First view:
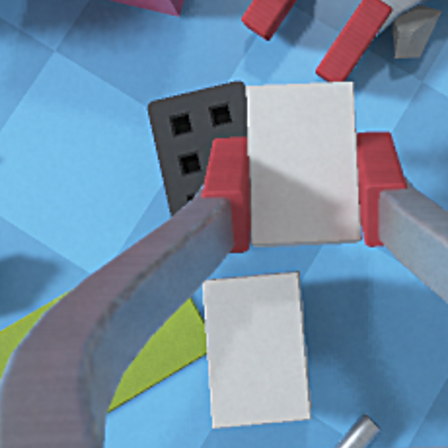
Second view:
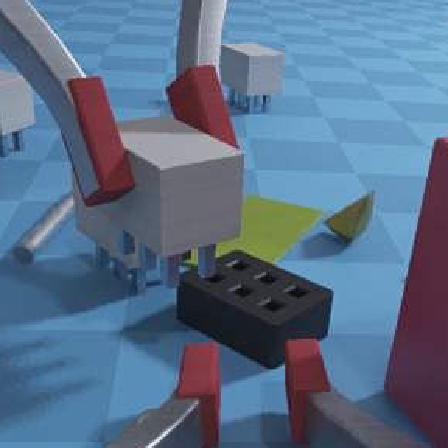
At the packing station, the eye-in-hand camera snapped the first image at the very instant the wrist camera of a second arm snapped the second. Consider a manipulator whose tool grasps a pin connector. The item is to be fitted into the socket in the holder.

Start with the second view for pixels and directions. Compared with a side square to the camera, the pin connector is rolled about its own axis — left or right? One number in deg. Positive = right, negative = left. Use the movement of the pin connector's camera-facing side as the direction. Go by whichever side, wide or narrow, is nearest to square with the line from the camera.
32
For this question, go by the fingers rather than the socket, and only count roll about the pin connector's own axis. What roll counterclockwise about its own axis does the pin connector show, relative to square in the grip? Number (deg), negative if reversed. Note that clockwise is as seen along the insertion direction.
0
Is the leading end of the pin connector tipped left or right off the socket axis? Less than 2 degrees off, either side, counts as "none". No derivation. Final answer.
none
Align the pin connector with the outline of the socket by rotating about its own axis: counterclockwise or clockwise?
counterclockwise
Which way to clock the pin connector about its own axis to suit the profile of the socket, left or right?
right
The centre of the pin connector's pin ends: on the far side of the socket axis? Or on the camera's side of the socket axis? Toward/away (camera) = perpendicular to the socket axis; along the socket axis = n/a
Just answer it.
camera's side
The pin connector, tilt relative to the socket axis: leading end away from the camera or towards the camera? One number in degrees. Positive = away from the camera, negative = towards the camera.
1
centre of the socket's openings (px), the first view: (210, 158)
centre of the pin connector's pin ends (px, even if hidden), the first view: (304, 179)
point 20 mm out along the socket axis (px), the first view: (200, 148)
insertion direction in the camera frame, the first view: [0.00, 0.13, 0.99]
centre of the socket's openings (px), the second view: (254, 284)
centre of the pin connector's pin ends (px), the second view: (165, 262)
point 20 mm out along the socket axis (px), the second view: (258, 224)
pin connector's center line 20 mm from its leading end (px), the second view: (164, 197)
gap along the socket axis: 10.6 mm
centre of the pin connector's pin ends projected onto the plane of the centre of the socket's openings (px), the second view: (166, 294)
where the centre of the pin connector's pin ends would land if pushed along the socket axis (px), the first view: (304, 183)
